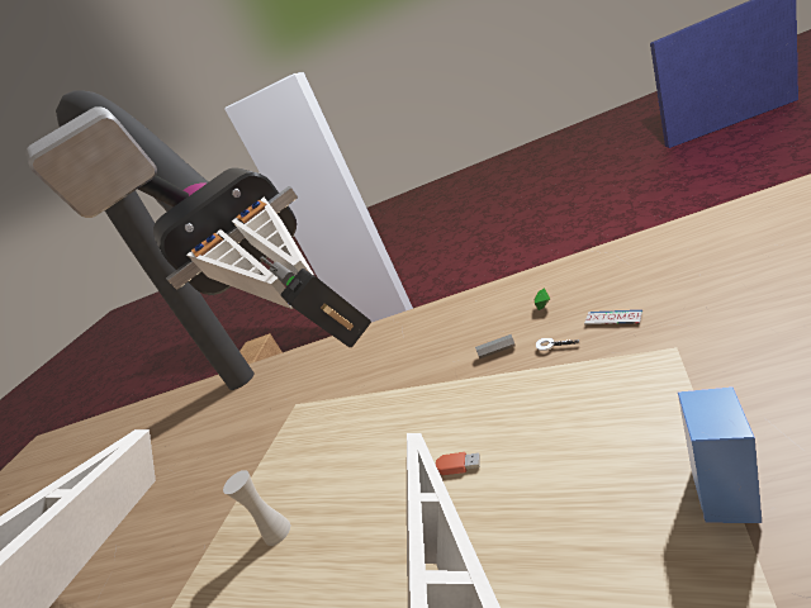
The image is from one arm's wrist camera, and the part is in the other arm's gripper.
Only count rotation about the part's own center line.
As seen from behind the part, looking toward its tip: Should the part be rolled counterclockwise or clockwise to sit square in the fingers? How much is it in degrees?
counterclockwise, 13°

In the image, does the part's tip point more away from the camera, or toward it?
toward

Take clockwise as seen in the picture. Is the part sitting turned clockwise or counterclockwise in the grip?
counterclockwise
